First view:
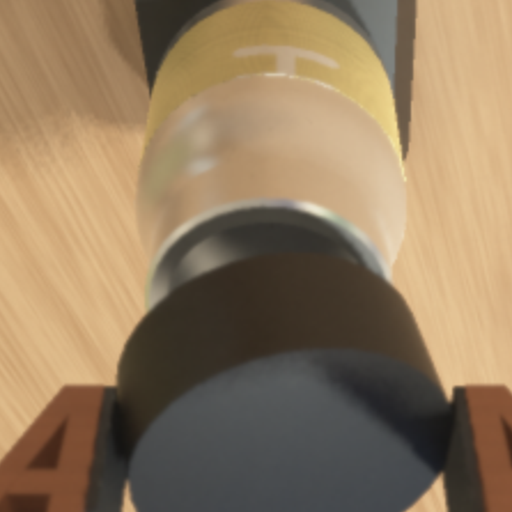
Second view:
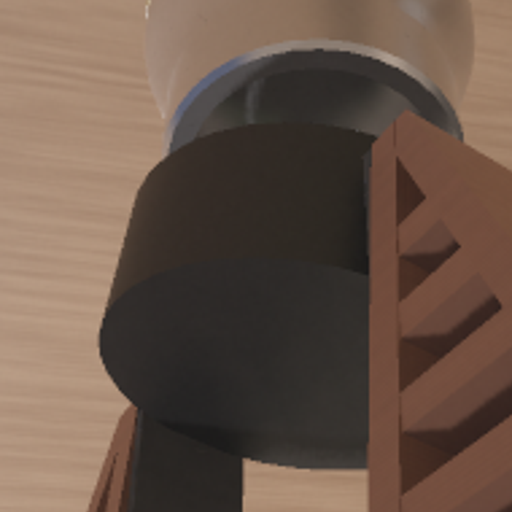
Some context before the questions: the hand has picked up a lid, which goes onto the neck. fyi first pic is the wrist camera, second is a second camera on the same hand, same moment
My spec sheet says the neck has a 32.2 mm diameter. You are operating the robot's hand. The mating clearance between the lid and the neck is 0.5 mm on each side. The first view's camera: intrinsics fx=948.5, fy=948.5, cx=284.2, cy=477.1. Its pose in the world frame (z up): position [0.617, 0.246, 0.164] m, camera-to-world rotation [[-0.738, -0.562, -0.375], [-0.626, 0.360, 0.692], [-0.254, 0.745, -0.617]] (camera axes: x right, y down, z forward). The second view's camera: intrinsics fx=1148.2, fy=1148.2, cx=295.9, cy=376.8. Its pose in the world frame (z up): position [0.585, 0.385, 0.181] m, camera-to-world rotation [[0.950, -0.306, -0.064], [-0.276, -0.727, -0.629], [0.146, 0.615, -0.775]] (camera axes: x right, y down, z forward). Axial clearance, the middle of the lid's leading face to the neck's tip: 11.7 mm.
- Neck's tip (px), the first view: x=269, y=309
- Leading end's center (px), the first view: x=269, y=373
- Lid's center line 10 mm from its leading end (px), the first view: x=286, y=436
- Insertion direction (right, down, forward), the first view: [0.00, -0.76, 0.65]
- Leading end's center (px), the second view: x=314, y=251
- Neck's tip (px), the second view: x=313, y=172
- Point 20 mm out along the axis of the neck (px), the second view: x=318, y=313
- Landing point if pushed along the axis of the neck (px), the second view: x=311, y=173
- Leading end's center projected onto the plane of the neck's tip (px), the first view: x=270, y=310
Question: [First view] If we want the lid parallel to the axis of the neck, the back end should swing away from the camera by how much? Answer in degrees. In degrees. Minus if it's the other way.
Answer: -2
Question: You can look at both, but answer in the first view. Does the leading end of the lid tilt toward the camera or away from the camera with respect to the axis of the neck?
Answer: Toward
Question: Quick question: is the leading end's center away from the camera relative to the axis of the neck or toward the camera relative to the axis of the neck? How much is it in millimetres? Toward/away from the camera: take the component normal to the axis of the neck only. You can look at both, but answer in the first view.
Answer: 0 mm
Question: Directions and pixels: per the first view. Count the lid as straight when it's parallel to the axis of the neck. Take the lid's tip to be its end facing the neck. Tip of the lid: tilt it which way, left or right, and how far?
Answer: 11° to the right
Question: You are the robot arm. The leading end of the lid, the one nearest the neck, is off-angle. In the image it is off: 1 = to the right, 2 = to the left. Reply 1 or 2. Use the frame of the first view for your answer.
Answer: 2
